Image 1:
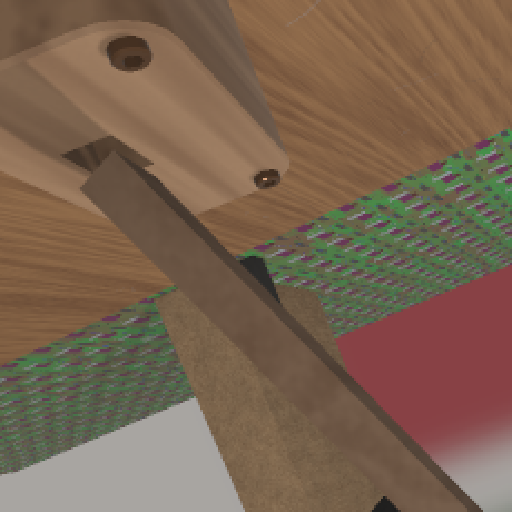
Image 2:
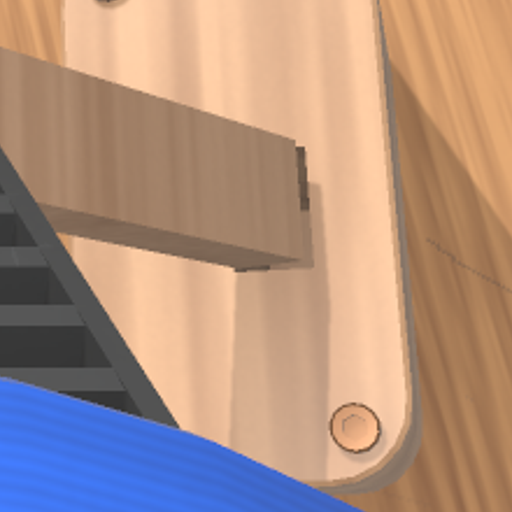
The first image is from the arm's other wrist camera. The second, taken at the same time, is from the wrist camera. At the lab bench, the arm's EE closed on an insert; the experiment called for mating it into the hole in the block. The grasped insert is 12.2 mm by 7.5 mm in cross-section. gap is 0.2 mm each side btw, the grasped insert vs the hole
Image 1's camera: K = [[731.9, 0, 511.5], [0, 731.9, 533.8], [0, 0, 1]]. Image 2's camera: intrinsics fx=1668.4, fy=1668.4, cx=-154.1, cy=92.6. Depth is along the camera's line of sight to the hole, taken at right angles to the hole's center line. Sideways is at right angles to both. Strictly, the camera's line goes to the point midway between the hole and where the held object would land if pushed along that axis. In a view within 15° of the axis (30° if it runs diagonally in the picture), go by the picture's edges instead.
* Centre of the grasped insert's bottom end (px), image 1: (119, 182)
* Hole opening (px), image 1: (109, 159)
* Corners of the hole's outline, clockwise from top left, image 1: (59, 155), (111, 134), (154, 163), (108, 182)
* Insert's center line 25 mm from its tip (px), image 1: (242, 307)
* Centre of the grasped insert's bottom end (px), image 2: (266, 204)
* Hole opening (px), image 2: (269, 209)
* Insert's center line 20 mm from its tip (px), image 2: (153, 175)
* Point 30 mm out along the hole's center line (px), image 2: (231, 147)
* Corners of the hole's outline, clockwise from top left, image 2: (226, 152), (305, 146), (314, 268), (234, 272)
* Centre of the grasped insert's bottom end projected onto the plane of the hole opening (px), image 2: (269, 210)
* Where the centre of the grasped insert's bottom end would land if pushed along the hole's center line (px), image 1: (109, 159)

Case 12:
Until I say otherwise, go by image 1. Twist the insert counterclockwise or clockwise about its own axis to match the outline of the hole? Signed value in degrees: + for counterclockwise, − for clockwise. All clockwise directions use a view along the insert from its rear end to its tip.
0.1

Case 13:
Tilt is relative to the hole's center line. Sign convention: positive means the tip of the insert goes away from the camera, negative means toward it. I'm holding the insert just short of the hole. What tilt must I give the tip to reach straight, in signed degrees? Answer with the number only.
-9.1

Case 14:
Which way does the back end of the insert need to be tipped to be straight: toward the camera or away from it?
The back end needs to be tipped away from the camera.

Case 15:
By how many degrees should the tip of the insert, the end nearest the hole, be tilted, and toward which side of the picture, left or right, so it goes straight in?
22.3° to the right

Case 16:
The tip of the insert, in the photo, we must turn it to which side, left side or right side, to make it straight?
right
